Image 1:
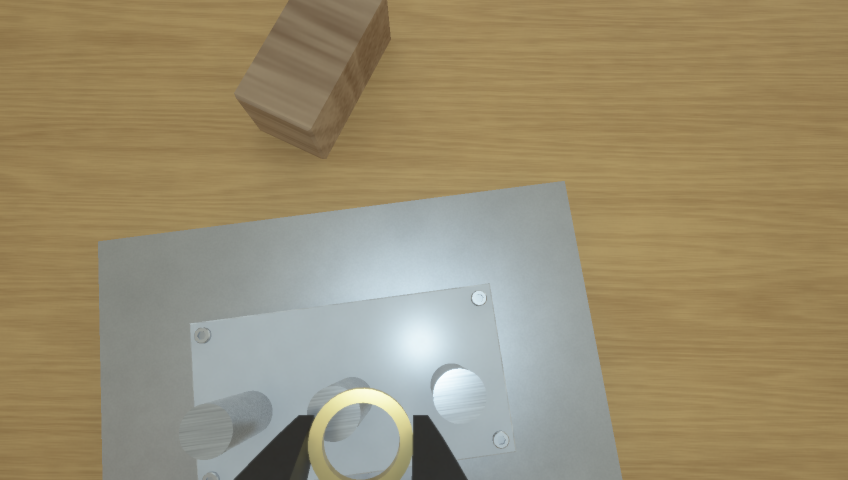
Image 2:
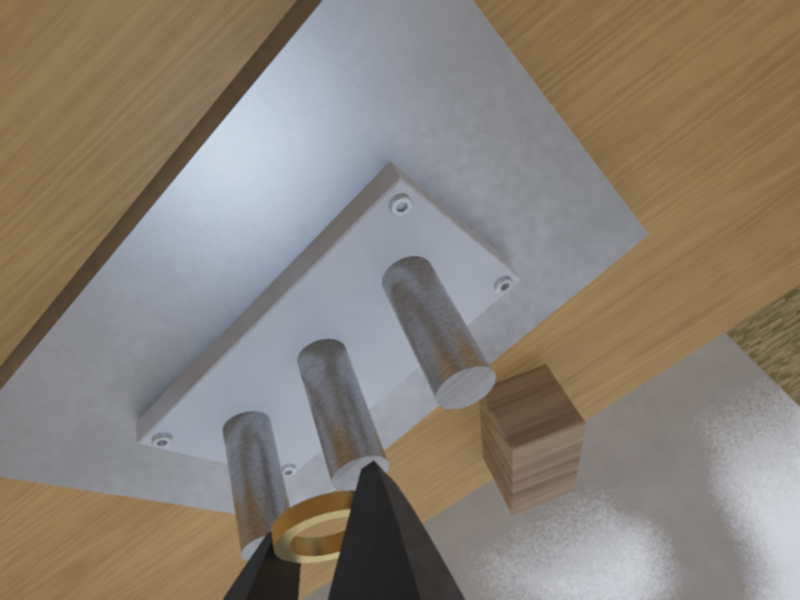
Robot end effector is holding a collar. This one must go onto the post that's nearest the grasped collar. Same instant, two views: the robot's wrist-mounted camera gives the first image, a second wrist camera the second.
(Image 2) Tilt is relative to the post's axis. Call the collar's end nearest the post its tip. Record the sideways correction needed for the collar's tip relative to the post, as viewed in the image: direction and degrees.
Left, 4.0°
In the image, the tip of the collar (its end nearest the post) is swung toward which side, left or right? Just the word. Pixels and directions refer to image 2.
right
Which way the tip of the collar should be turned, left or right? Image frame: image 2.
It should be turned to the left.
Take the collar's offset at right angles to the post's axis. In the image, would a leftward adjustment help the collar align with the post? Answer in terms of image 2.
No
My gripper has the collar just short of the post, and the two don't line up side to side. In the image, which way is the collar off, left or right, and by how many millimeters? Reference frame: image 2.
Left, 11 mm
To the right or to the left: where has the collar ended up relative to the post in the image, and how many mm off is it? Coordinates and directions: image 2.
To the left, 11 mm
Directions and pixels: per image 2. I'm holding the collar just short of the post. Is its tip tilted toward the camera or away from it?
Toward the camera.
